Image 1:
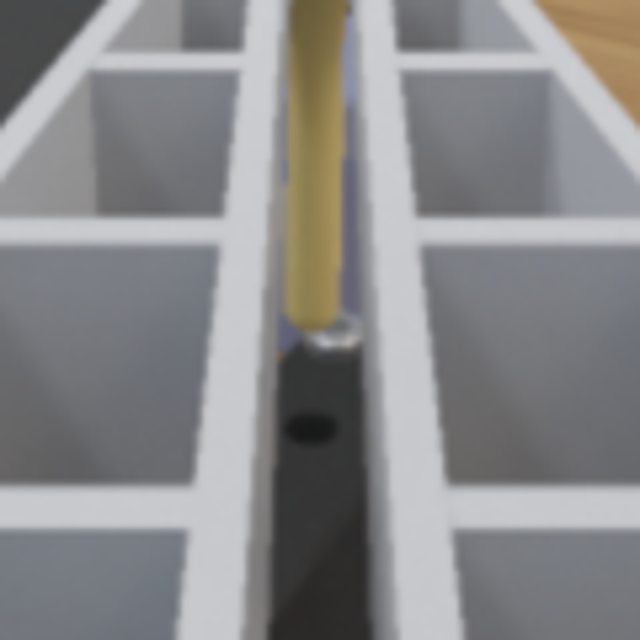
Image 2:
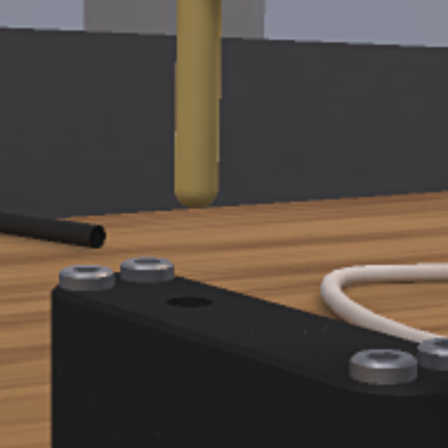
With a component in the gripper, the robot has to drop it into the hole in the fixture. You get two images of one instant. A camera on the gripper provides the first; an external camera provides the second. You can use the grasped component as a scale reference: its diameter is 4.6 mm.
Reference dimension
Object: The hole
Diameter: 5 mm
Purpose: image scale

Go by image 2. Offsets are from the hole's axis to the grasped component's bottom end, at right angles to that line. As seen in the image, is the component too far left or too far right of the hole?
Too far right
